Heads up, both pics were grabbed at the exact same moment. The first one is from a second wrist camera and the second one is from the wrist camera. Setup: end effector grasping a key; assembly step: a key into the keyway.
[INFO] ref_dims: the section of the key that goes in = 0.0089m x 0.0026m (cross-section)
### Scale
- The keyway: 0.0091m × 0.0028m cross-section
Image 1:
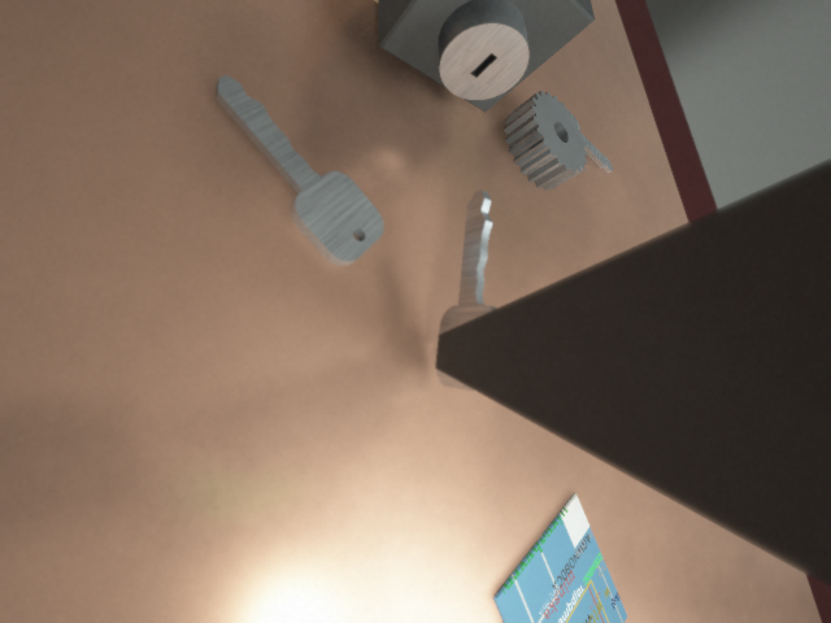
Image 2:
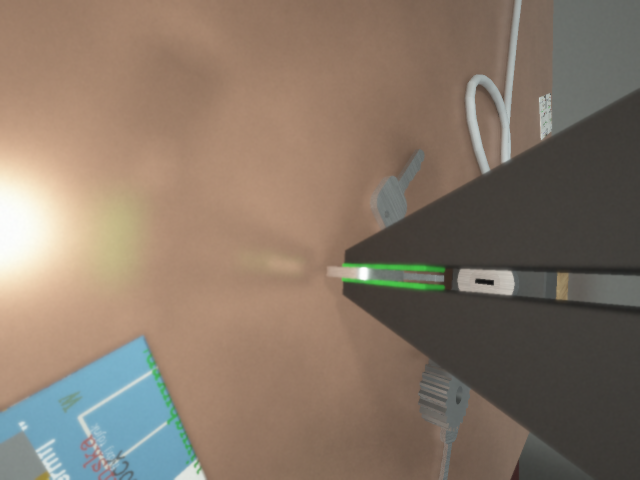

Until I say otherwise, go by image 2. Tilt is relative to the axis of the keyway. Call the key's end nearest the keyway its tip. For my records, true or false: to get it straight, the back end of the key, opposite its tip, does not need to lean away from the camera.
True

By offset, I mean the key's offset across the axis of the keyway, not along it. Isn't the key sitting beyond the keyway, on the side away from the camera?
Yes

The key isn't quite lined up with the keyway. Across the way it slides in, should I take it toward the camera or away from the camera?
toward

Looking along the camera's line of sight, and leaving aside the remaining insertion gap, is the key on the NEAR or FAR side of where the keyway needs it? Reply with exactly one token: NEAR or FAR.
FAR
